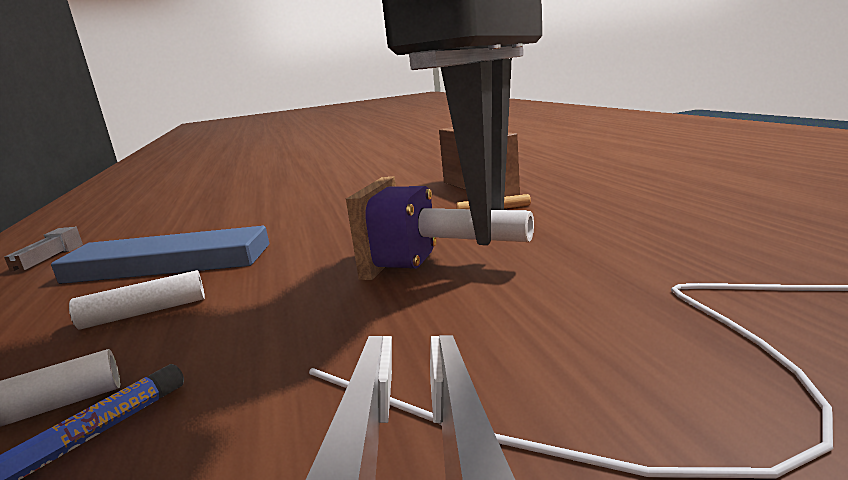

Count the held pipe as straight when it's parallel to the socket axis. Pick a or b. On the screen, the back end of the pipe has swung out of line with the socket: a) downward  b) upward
a
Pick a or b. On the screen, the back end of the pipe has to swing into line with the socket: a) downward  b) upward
b
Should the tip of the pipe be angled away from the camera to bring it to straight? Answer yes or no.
no
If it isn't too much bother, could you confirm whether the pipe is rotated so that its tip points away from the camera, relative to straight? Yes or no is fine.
Yes
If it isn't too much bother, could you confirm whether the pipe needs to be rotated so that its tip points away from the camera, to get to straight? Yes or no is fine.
No
